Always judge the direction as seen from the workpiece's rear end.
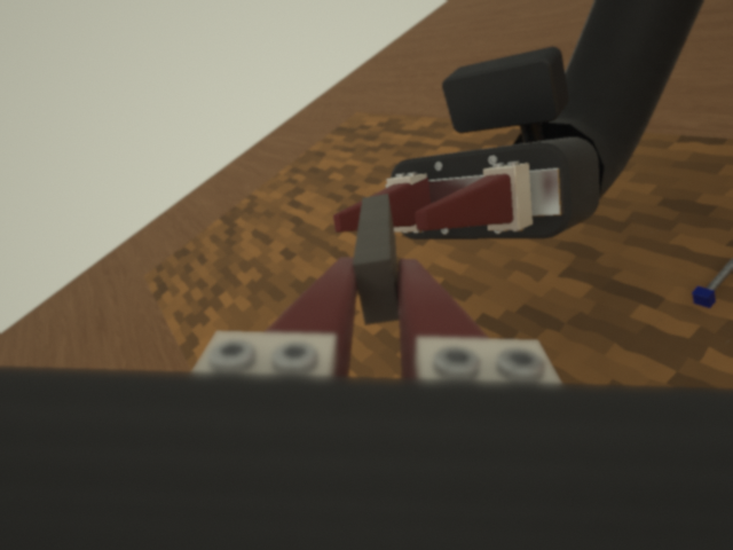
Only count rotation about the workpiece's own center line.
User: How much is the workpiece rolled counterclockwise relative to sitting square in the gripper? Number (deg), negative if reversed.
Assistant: 11.2
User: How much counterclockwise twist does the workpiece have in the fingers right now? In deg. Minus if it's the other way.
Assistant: 11.2
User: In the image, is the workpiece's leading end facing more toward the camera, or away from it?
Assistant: away
